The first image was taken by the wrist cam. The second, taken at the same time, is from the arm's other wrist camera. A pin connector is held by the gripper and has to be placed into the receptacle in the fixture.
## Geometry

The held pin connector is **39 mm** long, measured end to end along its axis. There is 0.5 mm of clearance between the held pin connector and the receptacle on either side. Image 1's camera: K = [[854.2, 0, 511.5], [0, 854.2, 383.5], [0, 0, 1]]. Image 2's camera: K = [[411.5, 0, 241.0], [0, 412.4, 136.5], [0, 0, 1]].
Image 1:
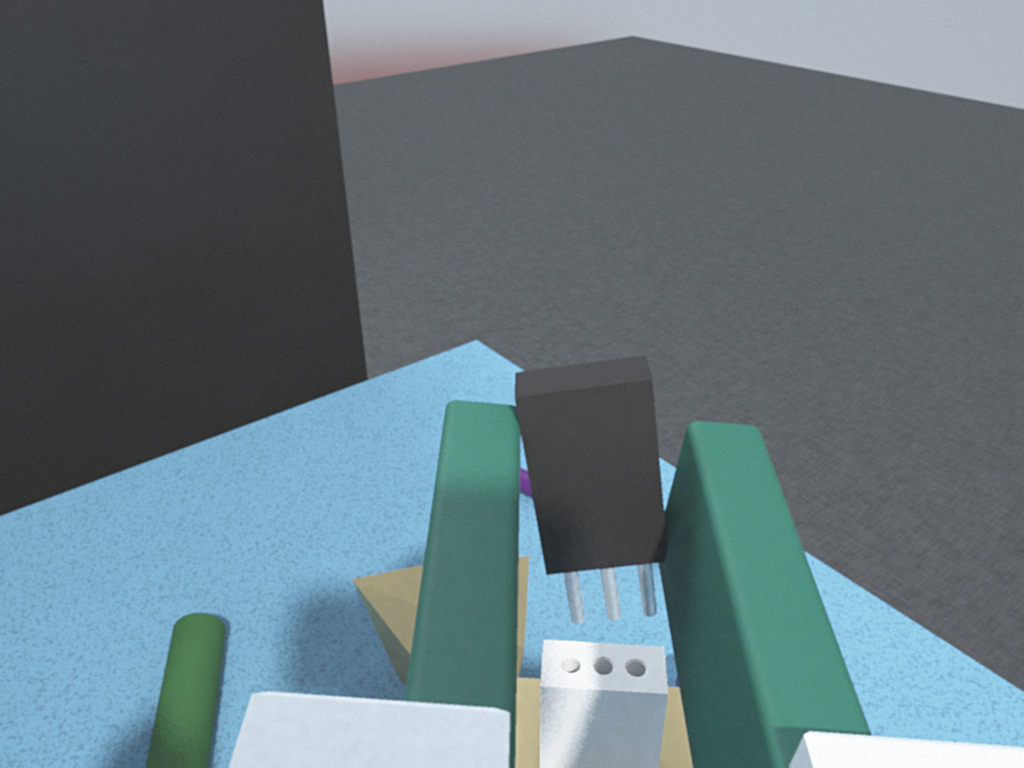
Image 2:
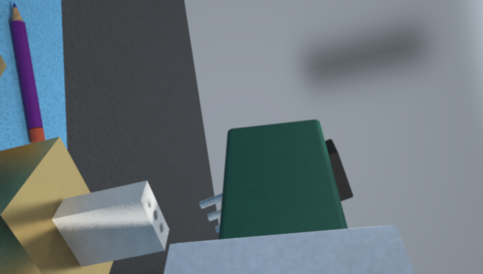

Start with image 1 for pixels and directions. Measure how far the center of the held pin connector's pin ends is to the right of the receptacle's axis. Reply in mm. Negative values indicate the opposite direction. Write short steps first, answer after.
Tip at (613, 615), receptacle at (603, 665)
Gap along the axis ≈ 16.2 mm
Pushed straight in, it lands at (608, 691)
Its miss has a component of 6.5 px right
Scale that way ≈ 6.58 px/mm
Offset = 6.5 / 6.58 = 1.0 mm
Answer: 1.0

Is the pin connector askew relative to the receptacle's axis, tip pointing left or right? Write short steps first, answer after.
Tip at (613, 615)
30 mm back along its center line: (589, 436)
If it were straight, that would be at (626, 442)
The difference has a component of 36.9 px left
At about 8.13 px/mm, that's 36.9 / 8.13 = 4.5 mm
Its rear end leans asin(4.5 / 30) = 9° that way, so its tip points right
Answer: Right

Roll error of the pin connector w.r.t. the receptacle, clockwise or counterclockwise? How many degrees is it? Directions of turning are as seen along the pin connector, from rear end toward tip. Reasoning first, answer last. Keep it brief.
Across its tip, its midline runs from (571, 619) to (656, 611)
Matched to the receptacle, that would run from (571, 617) to (656, 613)
So it's rolled about 4° counterclockwise
Answer: Counterclockwise, 4°

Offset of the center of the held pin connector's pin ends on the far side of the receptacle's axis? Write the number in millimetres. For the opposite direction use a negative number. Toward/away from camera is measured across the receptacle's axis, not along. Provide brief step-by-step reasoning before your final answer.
Image 1: tip at (613, 615), receptacle at (603, 665)
Image 2: tip at (208, 217), receptacle at (155, 215)
Let g be the gap along the axis, d the offset away from image 1's camera, and s the offset to the right in image 1
s ≈ 1.0 mm
In image 1 it looks 6.9 mm out along the axis: 0.65 g + 0.76 d = 6.9
In image 2 it looks 14.0 mm out along the axis: 0.94 g + 0.29 d + 0.19 s = 14.0
Solving: g = 16.2 mm, d = -4.7 mm
Answer: -4.7
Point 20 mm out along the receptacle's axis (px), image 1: (609, 571)
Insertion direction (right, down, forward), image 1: [0.01, 0.85, 0.52]
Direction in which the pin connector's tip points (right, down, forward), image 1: [0.16, 0.87, 0.47]
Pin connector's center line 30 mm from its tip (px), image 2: (311, 179)
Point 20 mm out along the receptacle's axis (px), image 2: (222, 202)
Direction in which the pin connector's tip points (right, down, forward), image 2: [-0.92, 0.36, 0.15]
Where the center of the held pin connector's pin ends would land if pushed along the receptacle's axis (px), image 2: (153, 228)
